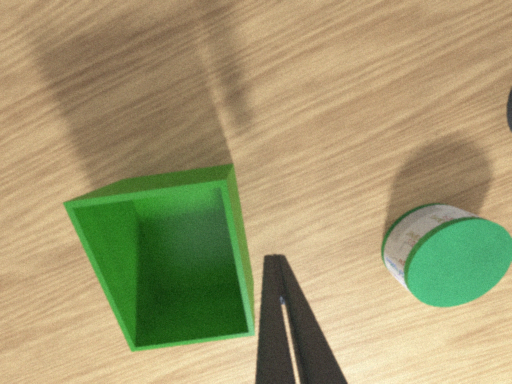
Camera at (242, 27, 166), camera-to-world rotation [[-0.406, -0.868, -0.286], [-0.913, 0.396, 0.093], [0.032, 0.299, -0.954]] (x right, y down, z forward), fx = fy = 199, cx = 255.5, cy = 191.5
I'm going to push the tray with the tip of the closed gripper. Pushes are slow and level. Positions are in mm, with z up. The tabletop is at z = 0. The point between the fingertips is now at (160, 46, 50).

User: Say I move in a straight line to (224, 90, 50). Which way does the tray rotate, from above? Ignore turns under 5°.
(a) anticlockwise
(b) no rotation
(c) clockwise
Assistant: a
